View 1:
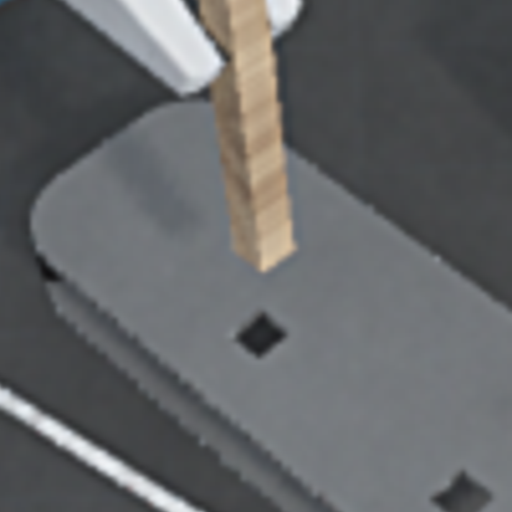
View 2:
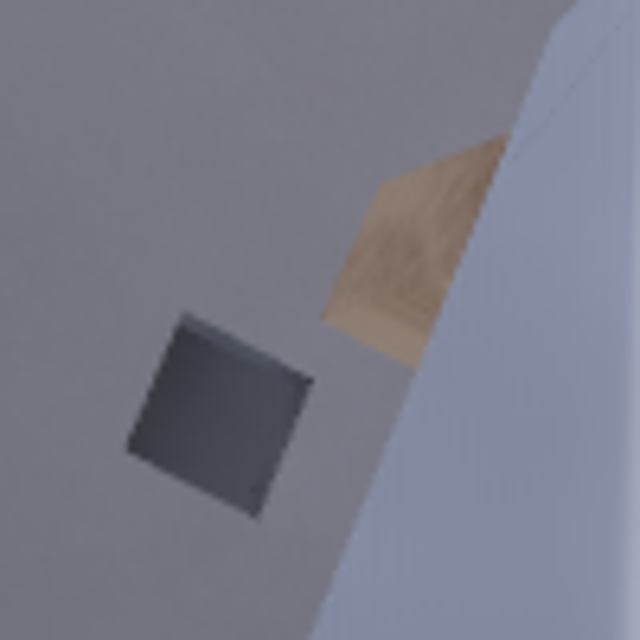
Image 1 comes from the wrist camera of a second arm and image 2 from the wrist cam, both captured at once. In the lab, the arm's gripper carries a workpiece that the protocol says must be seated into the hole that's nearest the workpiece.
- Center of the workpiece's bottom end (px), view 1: (264, 251)
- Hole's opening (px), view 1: (259, 333)
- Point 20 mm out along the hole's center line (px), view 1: (251, 271)
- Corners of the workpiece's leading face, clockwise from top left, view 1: (234, 252), (265, 230), (293, 250), (262, 272)
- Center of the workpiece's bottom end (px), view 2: (415, 285)
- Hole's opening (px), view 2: (220, 414)
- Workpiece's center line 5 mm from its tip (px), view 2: (452, 273)
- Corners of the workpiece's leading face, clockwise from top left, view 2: (380, 183), (509, 252), (450, 388), (319, 319)
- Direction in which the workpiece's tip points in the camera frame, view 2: [-0.47, 0.21, 0.86]
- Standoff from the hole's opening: 25.7 mm
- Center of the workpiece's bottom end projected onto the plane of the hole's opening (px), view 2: (200, 368)
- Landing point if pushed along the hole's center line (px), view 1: (273, 332)
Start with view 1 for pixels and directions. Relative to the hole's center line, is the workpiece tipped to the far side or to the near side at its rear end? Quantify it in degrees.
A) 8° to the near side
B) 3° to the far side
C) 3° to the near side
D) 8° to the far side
D
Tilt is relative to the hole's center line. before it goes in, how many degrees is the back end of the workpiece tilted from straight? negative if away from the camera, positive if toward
-8°
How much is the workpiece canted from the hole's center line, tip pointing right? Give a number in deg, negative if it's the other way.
0
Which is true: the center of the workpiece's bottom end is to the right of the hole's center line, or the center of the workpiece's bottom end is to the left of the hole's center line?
Right
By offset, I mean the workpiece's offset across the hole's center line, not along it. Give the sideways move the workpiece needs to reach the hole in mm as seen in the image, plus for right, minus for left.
-2.8 mm
